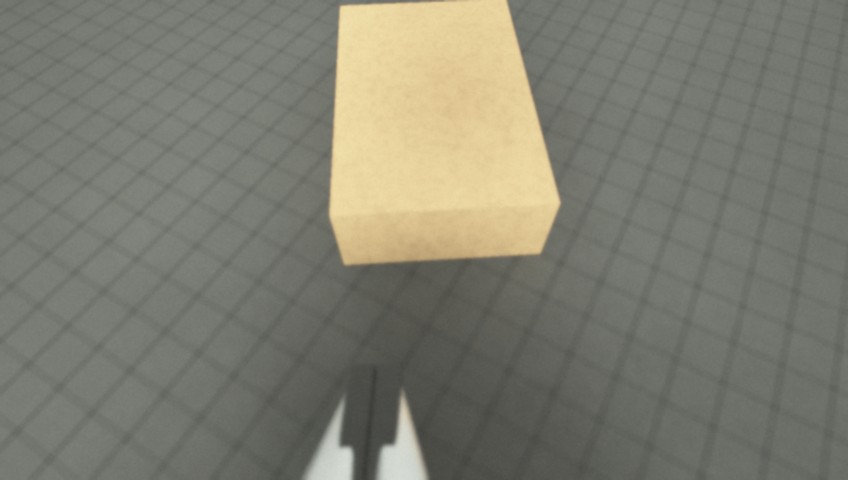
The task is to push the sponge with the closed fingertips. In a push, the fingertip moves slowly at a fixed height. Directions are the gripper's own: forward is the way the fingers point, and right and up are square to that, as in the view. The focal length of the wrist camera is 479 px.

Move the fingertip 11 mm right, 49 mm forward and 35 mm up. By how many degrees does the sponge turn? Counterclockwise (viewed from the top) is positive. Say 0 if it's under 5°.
0

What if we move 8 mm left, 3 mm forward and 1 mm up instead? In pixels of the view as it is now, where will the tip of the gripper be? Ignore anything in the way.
(346, 380)
